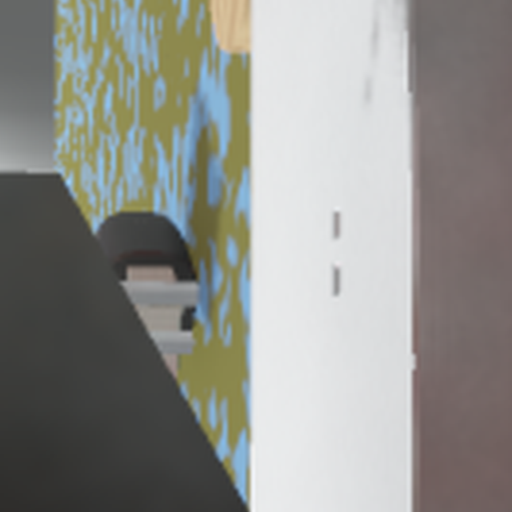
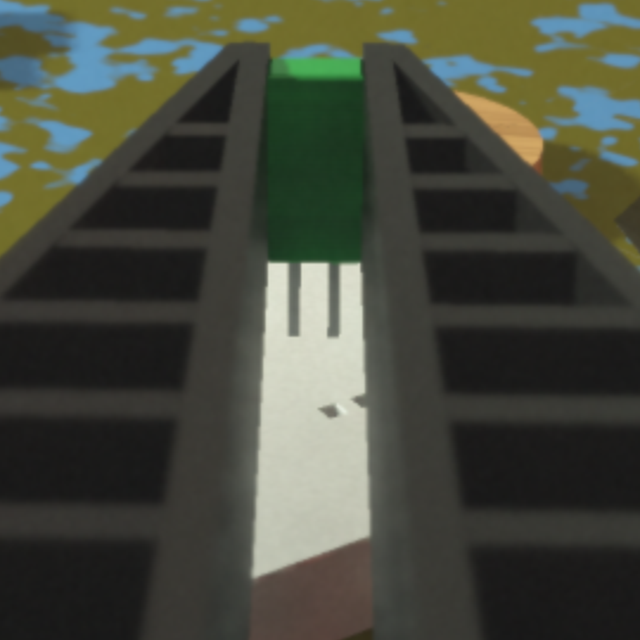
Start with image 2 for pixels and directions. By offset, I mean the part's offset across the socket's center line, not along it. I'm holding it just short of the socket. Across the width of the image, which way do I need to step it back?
To the right.
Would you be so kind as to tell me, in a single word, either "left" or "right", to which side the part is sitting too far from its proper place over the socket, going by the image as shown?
left
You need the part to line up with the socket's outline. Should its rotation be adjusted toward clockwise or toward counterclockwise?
It should be adjusted toward counterclockwise.
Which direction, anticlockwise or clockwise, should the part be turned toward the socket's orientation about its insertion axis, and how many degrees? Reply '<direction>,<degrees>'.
anticlockwise,32
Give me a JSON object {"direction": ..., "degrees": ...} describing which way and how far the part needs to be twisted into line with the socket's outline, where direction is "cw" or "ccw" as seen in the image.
{"direction": "ccw", "degrees": 32}
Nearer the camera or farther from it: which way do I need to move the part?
Farther from it.
